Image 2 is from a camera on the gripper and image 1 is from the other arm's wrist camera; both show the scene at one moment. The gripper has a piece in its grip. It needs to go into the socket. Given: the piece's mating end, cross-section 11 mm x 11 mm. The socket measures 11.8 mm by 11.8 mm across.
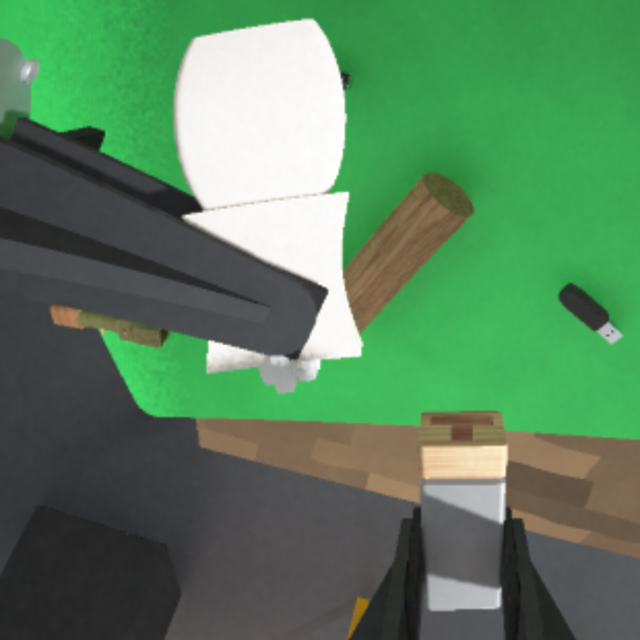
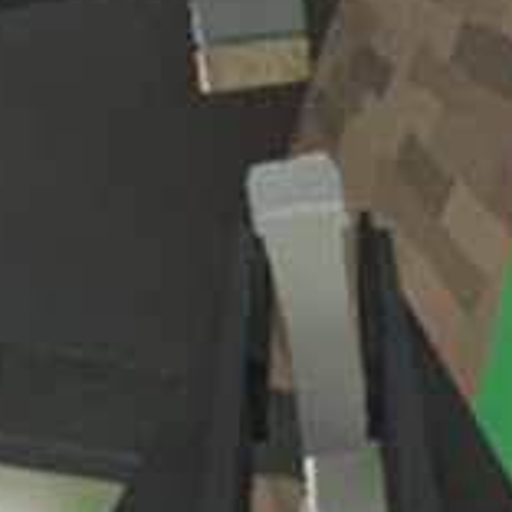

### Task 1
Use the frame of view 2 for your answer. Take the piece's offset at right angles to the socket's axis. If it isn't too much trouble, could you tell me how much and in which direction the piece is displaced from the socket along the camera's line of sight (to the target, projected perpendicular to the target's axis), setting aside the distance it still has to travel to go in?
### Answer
31.5 mm toward the camera
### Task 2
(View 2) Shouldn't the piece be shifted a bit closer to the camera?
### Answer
No
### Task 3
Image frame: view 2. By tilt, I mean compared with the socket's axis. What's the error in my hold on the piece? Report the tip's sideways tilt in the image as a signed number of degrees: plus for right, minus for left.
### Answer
-3°
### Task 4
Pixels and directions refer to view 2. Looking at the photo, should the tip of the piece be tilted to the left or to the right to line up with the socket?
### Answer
To the right.
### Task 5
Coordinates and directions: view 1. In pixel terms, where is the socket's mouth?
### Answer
(462, 427)
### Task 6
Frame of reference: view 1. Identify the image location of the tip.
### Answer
(289, 384)
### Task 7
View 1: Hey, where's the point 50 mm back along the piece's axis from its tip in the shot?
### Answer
(259, 109)
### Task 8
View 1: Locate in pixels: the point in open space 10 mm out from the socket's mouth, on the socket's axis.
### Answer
(461, 377)
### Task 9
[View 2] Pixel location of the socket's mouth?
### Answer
(255, 85)
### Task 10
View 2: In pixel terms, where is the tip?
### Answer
(289, 161)
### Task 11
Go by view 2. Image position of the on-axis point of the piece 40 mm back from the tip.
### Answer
(342, 461)
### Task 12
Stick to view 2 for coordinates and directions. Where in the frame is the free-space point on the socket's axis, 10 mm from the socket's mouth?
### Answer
(263, 148)
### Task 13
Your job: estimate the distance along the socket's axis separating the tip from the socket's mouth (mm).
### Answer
9.4 mm
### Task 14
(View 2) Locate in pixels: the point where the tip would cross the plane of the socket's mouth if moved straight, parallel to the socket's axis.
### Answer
(279, 86)
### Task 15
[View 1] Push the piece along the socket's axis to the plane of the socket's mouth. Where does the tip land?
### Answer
(295, 430)
